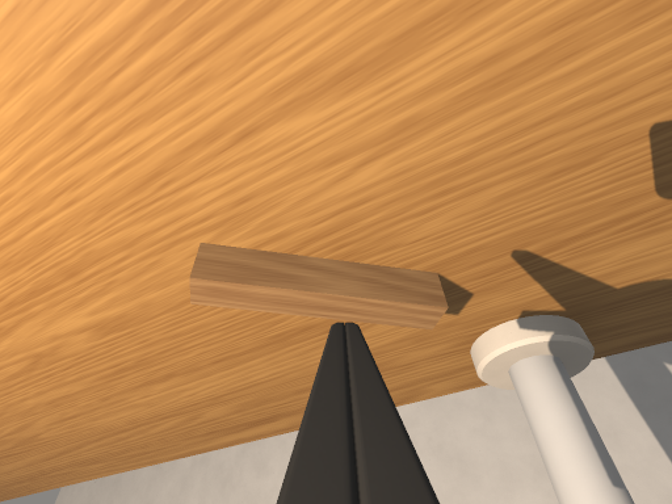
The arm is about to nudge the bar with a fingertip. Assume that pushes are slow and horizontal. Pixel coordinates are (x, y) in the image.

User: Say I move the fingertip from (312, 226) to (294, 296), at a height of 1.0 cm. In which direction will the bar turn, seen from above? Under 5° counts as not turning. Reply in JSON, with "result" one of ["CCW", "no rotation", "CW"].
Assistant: {"result": "CCW"}
